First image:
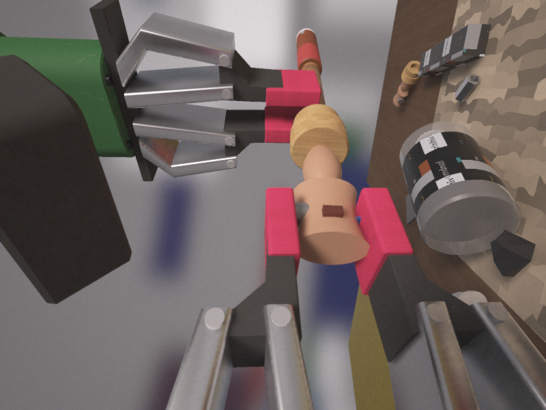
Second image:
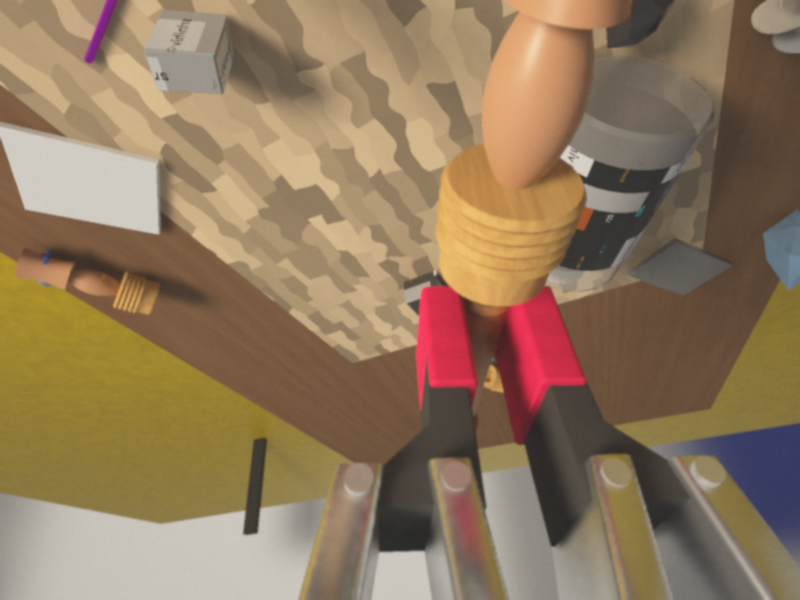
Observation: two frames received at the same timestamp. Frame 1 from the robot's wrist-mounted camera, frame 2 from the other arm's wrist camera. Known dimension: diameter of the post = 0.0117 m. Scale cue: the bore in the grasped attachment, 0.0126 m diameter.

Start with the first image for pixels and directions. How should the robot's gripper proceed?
It's lined up and straight, so guide it straight on.
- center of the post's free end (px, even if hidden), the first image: [315, 117]
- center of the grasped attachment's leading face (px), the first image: [316, 125]
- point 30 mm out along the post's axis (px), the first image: [320, 150]
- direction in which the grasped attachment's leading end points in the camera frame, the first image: [0.04, -0.69, 0.72]
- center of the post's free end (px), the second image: [486, 292]
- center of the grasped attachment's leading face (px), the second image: [492, 265]
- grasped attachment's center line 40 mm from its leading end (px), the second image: [540, 74]
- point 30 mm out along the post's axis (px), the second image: [514, 180]
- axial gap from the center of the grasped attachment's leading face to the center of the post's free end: 9 mm
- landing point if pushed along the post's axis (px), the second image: [485, 293]
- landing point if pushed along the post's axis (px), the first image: [315, 117]
